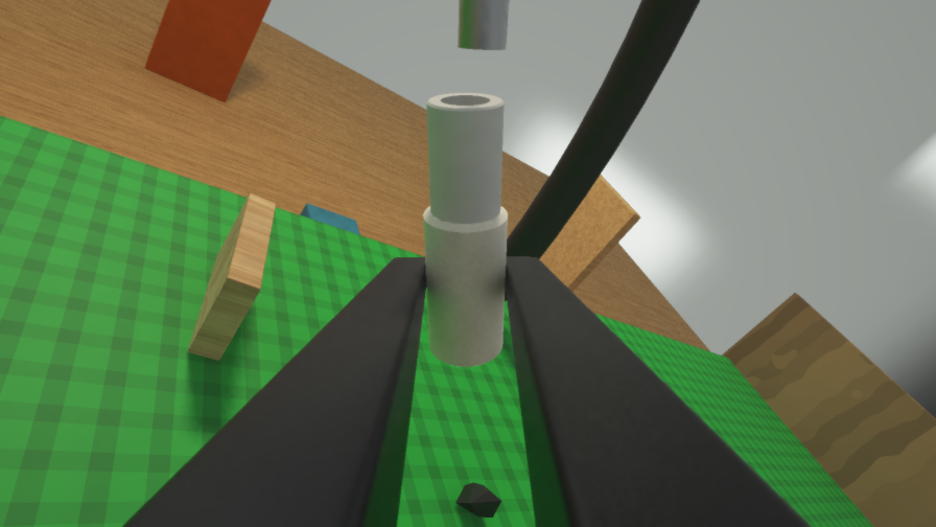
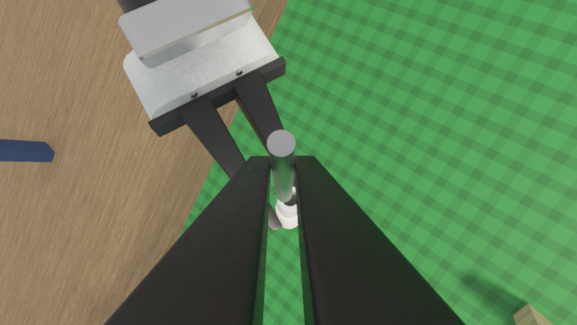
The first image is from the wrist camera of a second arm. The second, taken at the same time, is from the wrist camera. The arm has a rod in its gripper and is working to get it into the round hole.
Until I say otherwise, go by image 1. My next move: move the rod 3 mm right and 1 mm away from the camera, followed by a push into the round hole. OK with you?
Not yet. That move goes the wrong way. Tilt the rod's tail end 2° left and 3° towards the camera, pivoting on its leading end. Move the rod 3 mm left and 1 mm away from the camera. Then guide it straight in.
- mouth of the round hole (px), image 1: (465, 100)
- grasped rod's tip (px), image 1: (481, 48)
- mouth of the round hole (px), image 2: (290, 198)
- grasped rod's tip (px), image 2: (284, 194)
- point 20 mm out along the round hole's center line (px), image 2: (290, 188)
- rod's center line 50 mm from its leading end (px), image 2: (282, 169)
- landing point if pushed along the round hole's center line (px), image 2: (284, 198)
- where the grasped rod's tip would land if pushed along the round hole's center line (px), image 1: (481, 101)

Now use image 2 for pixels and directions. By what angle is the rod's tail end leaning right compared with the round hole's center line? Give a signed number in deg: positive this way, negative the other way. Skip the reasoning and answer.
0
